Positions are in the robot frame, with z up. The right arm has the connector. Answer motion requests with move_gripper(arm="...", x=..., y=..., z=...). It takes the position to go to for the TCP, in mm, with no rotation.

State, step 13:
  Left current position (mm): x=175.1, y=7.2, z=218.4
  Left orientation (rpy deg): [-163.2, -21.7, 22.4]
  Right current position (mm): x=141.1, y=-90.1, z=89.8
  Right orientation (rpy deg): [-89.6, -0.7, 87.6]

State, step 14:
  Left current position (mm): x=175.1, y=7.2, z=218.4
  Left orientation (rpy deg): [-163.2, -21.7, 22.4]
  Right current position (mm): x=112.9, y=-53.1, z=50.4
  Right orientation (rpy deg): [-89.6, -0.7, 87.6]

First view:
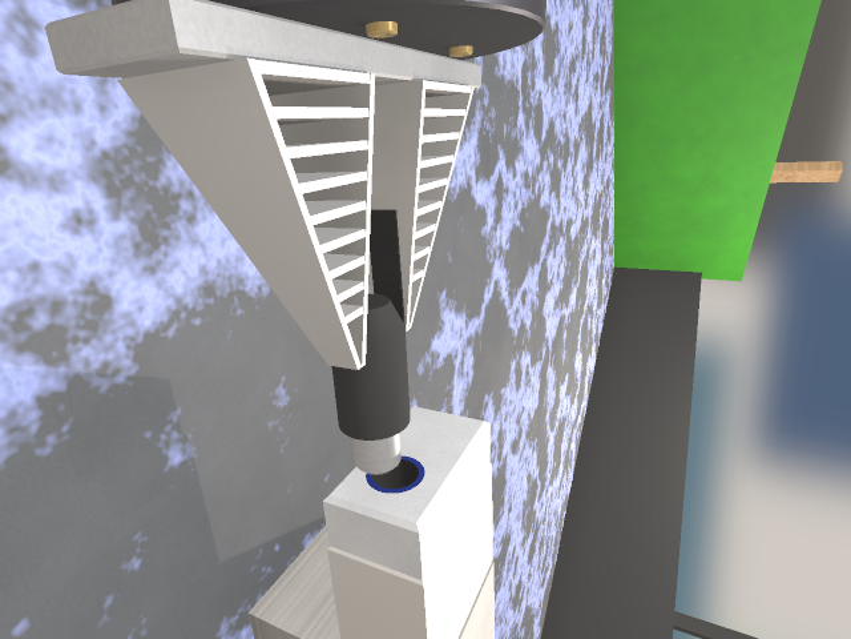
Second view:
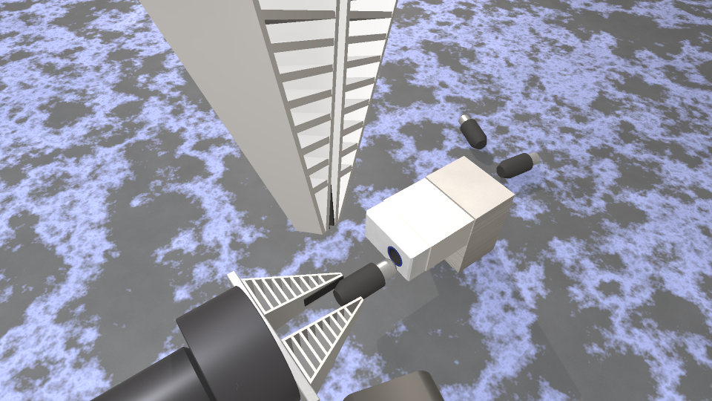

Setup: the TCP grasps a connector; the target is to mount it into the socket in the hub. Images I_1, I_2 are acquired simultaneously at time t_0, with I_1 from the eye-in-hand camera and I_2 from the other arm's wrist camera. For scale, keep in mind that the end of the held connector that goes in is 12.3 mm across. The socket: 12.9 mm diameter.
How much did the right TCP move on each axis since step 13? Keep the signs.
x=-28.2, y=37.0, z=-39.4
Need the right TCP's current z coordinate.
50.4
